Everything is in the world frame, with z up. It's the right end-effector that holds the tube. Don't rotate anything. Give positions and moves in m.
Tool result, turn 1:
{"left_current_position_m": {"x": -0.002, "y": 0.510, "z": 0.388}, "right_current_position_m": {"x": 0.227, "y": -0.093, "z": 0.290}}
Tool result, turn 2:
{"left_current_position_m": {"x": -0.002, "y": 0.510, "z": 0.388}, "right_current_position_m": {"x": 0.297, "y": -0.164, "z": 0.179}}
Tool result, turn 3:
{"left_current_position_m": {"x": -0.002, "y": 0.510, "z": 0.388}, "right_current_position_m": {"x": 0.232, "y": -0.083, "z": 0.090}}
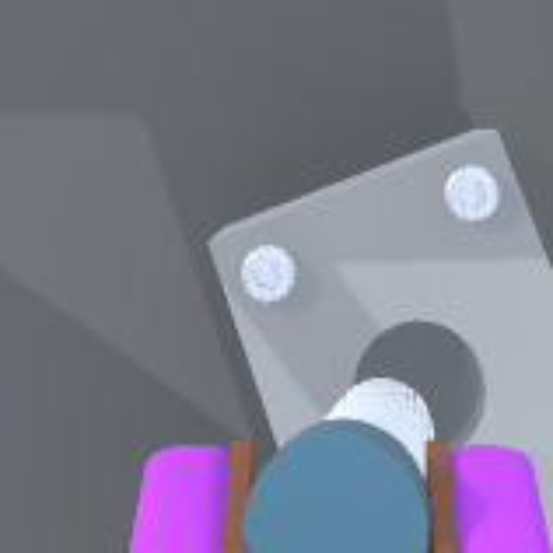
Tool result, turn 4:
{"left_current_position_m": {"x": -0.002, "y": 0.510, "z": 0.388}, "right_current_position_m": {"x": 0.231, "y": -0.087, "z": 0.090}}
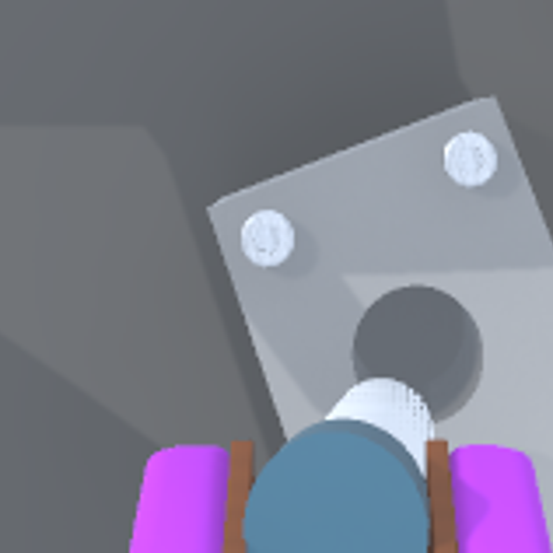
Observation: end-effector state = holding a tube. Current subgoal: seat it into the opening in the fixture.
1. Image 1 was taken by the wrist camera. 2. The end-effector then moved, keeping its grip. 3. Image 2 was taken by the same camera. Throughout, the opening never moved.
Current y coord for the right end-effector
-0.087 m
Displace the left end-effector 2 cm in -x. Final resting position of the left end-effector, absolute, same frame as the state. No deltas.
{"x": -0.022, "y": 0.510, "z": 0.388}
